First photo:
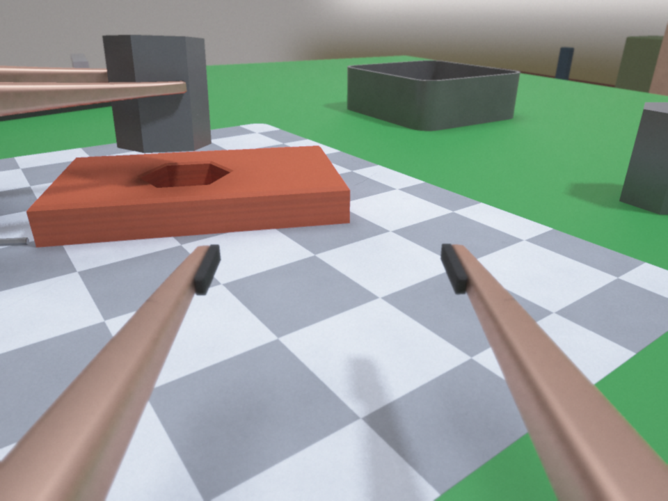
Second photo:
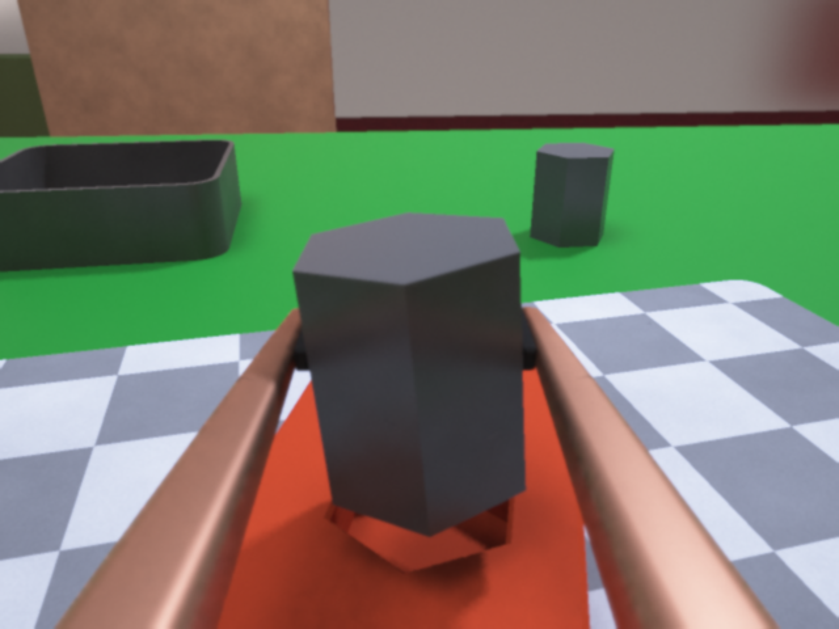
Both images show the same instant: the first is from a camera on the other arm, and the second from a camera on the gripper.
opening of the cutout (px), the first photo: x=186, y=173
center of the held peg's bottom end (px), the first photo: x=165, y=145
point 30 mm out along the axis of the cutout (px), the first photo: x=177, y=105
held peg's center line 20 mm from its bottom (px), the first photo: x=161, y=97
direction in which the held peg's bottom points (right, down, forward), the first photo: [-0.02, 0.94, 0.35]
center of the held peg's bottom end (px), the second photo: x=427, y=463
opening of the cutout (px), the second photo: x=424, y=493
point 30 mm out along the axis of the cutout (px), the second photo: x=425, y=369
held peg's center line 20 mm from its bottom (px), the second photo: x=418, y=370
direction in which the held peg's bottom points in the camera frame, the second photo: [0.09, 0.92, 0.39]
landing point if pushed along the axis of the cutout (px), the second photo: x=427, y=517
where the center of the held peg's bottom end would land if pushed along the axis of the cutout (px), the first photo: x=170, y=175
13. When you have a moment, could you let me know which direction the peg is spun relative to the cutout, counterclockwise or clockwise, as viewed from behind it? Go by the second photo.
Counterclockwise
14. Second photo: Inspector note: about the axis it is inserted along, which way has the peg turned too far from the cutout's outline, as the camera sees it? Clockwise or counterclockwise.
counterclockwise
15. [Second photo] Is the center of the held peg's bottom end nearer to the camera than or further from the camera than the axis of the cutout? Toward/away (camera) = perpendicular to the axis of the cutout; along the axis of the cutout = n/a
nearer
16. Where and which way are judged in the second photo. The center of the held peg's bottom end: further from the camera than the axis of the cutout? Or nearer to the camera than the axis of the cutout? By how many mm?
7.0 mm nearer
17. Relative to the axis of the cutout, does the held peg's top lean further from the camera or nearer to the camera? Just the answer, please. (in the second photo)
further
